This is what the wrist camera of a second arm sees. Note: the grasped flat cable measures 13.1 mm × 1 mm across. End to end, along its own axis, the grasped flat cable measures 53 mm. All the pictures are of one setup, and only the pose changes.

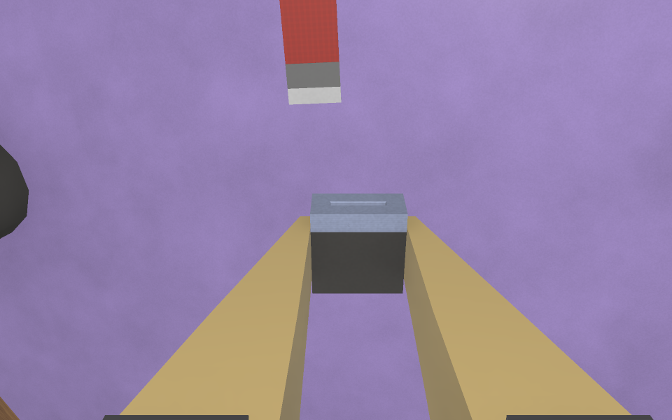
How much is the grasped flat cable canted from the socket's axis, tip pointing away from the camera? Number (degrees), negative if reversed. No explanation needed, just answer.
0

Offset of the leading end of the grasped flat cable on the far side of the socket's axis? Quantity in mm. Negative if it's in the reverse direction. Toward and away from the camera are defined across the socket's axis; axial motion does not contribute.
10.6

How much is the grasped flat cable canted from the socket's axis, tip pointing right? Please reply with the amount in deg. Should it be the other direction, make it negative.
3

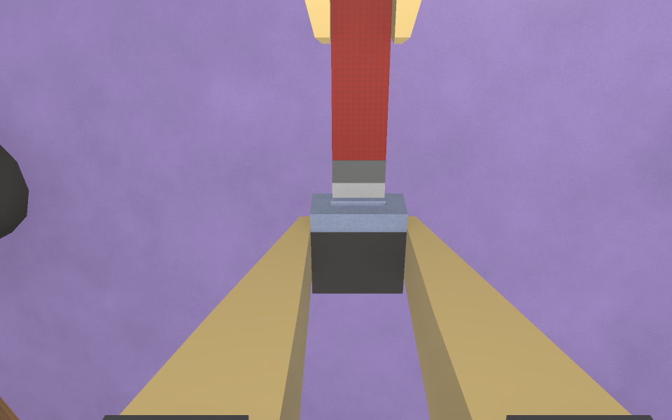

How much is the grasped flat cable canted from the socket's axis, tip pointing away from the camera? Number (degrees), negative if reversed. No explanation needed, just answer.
0

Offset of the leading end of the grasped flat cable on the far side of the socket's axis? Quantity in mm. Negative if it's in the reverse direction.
0.0

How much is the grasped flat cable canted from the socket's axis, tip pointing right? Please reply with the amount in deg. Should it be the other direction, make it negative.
0

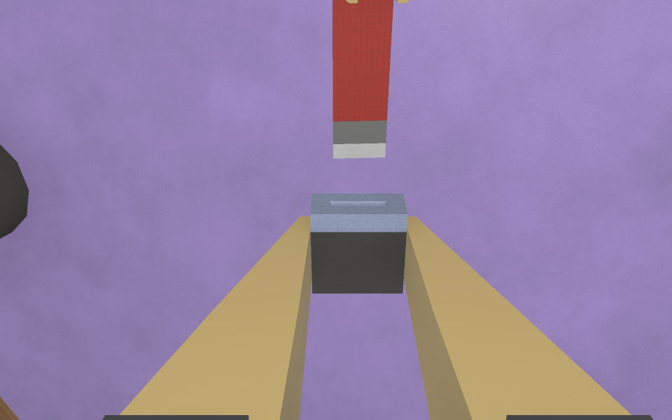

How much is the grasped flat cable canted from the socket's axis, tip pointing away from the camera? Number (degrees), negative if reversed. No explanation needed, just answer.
6

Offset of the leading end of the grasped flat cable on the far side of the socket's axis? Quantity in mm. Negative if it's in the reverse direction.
4.9

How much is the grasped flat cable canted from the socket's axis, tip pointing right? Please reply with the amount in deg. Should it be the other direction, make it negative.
0

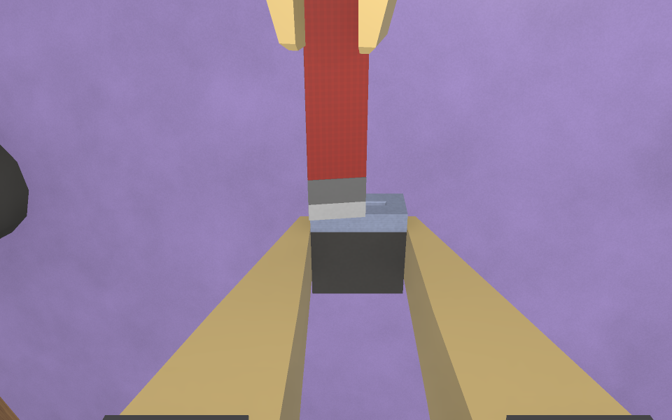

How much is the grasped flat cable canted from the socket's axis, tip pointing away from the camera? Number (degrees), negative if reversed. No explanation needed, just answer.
0

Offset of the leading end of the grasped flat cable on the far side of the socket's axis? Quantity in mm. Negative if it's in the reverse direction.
-12.7

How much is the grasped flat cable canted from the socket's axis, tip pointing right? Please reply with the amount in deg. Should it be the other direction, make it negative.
0
